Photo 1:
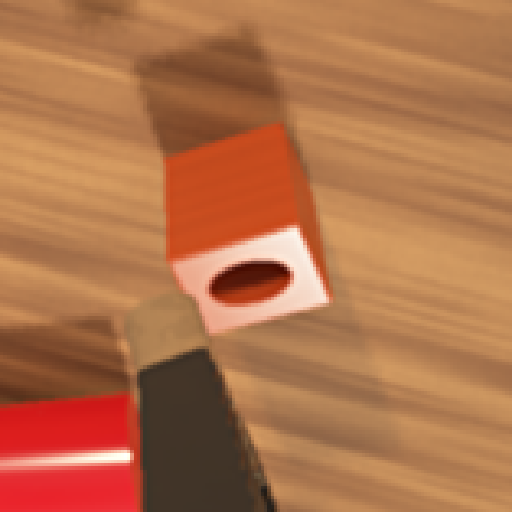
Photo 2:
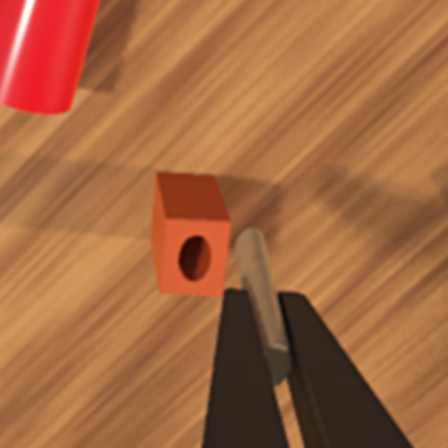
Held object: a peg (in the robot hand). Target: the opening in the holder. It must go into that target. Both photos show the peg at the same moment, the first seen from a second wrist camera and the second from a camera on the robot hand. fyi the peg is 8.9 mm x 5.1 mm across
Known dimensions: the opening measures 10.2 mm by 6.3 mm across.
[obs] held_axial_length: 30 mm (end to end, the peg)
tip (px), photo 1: x=159, y=312
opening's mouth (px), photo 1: x=250, y=283
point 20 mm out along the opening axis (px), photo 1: x=262, y=395
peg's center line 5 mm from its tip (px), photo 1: x=168, y=338
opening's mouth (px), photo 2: x=194, y=258
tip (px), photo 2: x=249, y=246
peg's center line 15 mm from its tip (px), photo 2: x=261, y=302
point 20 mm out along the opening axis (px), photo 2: x=208, y=314
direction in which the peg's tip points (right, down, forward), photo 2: [0.07, -0.47, 0.88]
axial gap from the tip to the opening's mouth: 10.9 mm
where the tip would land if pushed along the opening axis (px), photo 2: x=239, y=220
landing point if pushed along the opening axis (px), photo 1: x=158, y=254
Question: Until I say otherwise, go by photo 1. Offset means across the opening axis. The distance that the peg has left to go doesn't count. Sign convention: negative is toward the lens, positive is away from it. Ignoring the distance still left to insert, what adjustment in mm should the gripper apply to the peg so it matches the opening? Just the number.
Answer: 4.7
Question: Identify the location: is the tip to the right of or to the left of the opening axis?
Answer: left
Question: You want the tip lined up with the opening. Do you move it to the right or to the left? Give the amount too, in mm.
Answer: 10.6 mm right
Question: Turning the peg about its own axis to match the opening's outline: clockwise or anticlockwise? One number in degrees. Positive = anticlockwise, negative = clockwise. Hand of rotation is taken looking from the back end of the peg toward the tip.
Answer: 0
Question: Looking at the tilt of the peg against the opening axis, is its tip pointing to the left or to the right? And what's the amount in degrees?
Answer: 10 deg left
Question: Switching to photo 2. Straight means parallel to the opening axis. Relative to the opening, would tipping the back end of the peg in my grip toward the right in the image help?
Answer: Yes
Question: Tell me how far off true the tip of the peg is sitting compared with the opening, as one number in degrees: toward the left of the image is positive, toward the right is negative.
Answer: -5°
